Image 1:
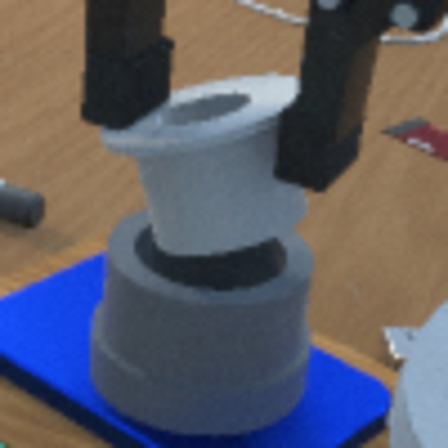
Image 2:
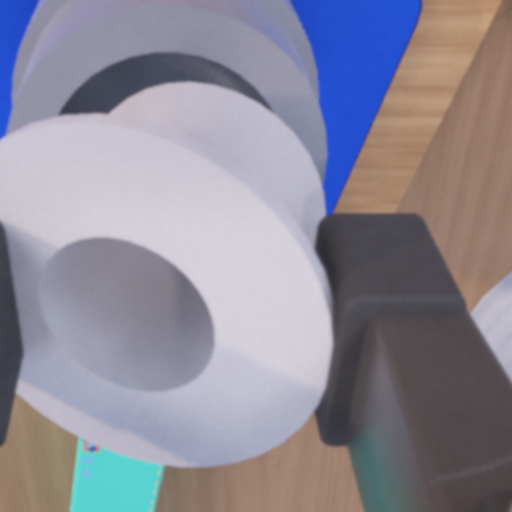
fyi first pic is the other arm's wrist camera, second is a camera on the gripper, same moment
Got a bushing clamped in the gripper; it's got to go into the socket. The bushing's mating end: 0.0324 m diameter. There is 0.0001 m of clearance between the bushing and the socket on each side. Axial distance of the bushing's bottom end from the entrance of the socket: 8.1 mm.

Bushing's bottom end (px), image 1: [231, 223]
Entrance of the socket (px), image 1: [211, 250]
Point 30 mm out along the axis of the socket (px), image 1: [225, 121]
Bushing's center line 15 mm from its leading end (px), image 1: [215, 156]
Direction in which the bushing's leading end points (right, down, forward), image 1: [0.22, 0.95, 0.23]
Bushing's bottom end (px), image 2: [200, 204]
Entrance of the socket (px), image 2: [166, 169]
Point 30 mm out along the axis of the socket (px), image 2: [168, 303]
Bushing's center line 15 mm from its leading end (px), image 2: [159, 266]
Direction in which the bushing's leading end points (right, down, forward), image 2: [0.34, -0.58, 0.74]
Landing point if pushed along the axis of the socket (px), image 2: [198, 174]
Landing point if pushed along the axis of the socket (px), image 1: [228, 257]

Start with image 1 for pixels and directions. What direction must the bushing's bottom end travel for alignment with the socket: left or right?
Left

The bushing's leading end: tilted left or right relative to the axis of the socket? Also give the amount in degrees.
19° right

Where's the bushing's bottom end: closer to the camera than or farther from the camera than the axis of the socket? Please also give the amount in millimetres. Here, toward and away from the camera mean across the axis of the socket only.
2 mm closer

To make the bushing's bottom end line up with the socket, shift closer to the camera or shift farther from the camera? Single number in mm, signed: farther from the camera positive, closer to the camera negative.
2

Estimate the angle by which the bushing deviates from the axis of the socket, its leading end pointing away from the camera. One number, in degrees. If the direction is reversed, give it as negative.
-9

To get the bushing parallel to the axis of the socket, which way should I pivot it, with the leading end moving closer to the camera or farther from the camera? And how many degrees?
9° farther

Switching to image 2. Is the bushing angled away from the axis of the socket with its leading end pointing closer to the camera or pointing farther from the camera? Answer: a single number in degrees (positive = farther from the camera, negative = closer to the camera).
1

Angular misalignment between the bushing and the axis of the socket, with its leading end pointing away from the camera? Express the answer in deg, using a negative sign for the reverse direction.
1
